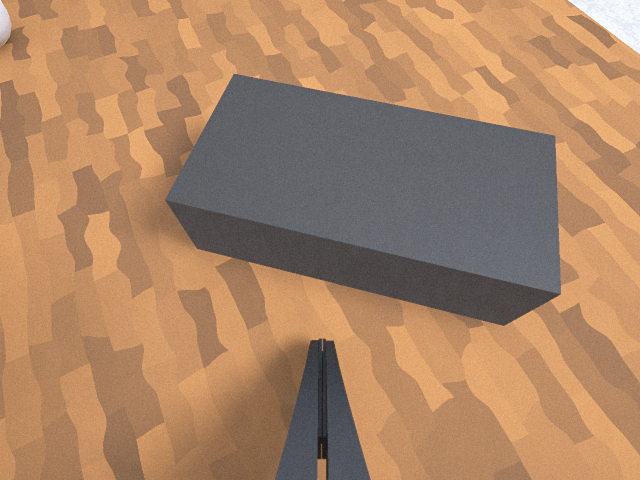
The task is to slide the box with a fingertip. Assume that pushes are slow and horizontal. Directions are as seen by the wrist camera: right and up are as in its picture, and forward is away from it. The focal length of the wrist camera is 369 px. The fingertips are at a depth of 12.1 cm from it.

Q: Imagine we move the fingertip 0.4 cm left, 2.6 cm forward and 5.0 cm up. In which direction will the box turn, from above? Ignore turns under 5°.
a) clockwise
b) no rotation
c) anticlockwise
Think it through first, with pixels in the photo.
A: The push goes from (321, 348) to (312, 204).
In the photo, it goes mostly up.
The center of mass is at (364, 195). Projected to the push's height, it's at (361, 212).
The push's line passes left of the center of mass.
Pushing up, left of the center of mass, turns it clockwise.
Answer: a
